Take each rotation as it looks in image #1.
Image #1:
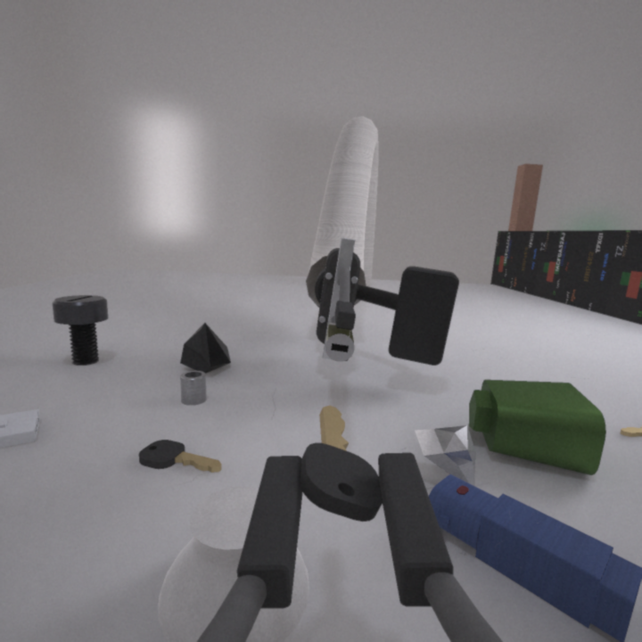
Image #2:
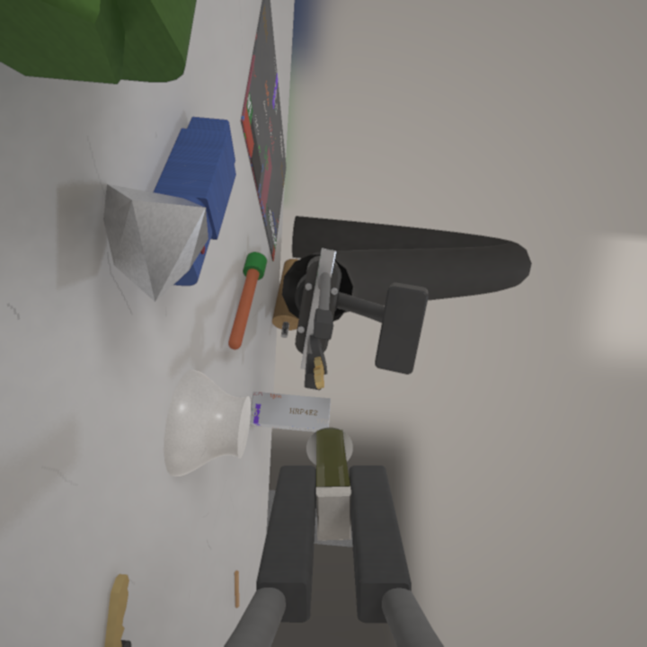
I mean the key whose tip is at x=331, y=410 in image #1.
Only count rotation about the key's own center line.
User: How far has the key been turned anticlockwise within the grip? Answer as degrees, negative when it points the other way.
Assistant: -26
